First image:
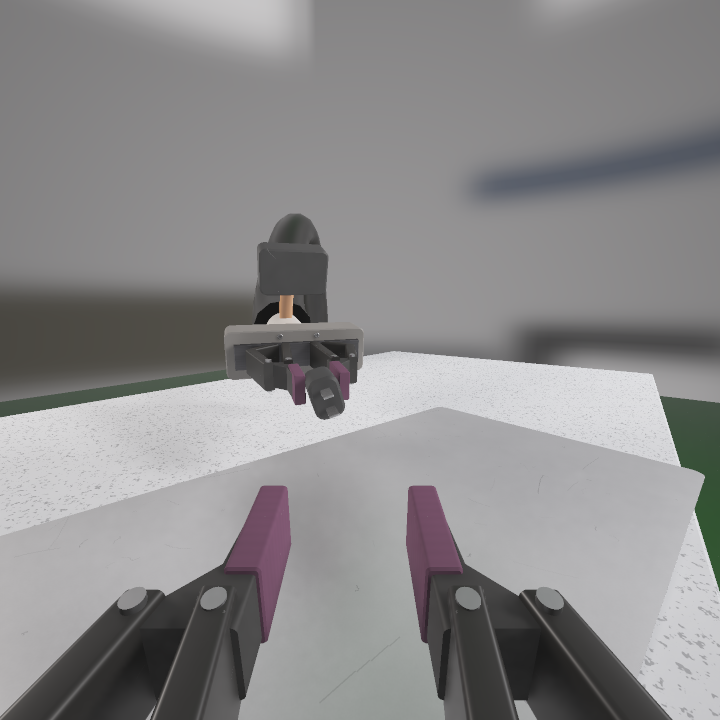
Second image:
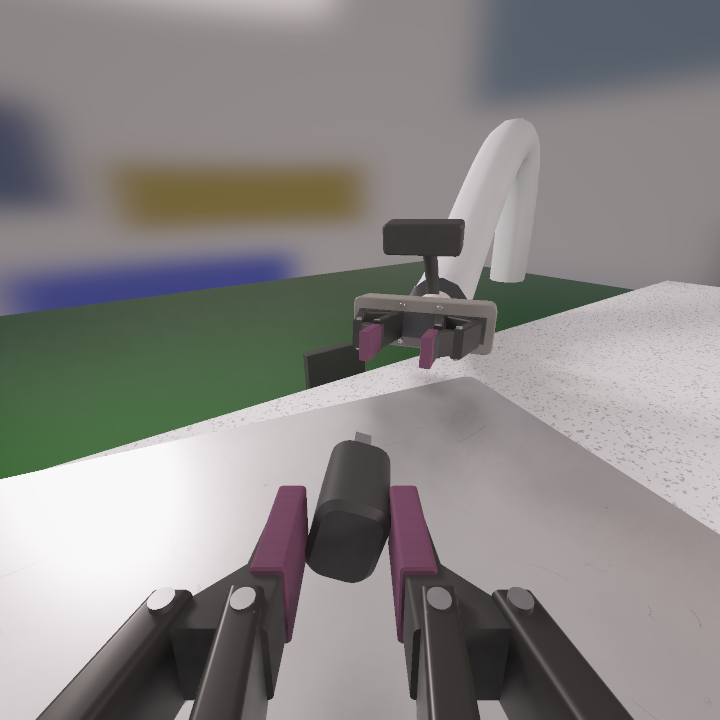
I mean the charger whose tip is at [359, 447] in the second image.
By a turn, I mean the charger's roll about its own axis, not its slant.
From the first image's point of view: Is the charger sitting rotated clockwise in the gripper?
No

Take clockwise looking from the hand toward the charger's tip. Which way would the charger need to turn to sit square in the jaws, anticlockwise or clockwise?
Anticlockwise

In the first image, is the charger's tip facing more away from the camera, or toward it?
Toward
